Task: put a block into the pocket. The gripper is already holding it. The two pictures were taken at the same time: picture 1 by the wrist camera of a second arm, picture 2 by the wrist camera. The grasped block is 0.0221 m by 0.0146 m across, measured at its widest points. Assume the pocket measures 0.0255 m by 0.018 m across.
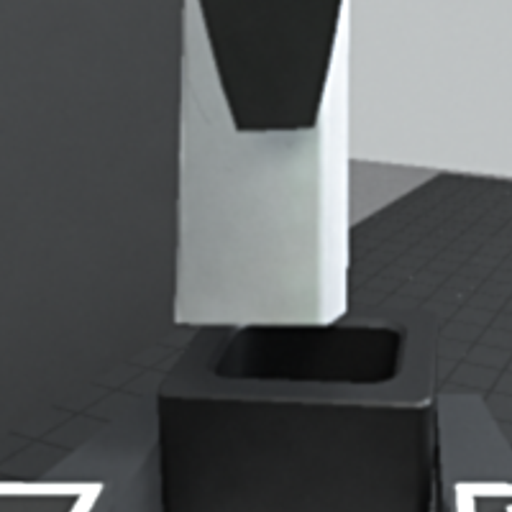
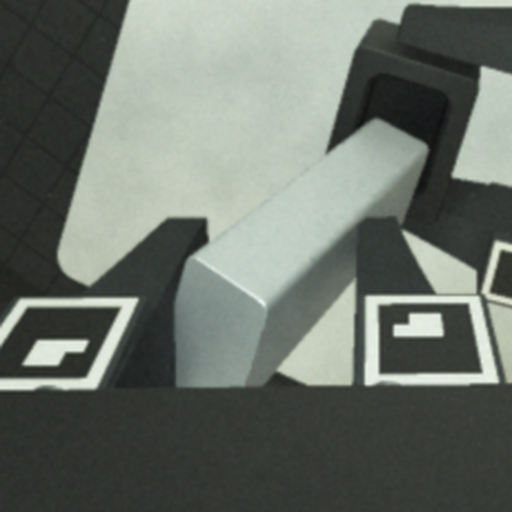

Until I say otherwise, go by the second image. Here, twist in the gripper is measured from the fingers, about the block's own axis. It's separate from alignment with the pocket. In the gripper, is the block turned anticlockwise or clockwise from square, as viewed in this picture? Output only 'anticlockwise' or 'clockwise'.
clockwise

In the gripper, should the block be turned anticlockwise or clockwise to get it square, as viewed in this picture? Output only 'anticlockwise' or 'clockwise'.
anticlockwise

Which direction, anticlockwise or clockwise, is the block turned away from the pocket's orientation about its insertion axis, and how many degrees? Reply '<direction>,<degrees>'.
clockwise,3

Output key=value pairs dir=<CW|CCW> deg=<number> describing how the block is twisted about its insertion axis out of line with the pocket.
dir=CW deg=3

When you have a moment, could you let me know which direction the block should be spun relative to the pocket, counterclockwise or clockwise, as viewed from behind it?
Counterclockwise

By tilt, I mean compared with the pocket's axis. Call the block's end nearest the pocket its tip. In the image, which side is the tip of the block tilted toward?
Right

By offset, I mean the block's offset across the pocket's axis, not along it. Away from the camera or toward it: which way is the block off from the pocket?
away

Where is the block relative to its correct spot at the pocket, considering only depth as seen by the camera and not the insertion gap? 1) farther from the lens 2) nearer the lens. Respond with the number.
1
